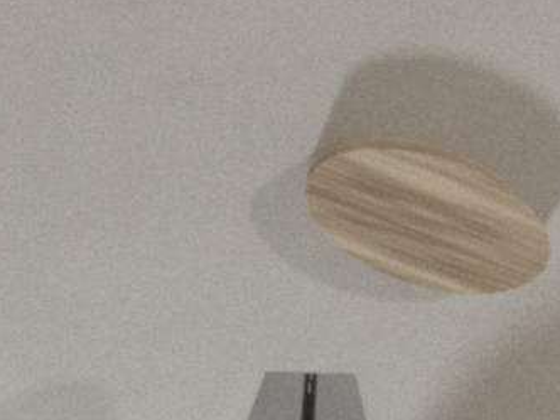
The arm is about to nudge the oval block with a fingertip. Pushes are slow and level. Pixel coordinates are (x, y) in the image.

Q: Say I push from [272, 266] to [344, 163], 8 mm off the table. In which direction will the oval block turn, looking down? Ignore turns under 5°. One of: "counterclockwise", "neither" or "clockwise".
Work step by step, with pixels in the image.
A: In the image, it goes mostly up.
The center of mass is at [426, 215].
The push's line passes left of the center of mass.
Pushing up, left of the center of mass, turns it clockwise.
Answer: clockwise
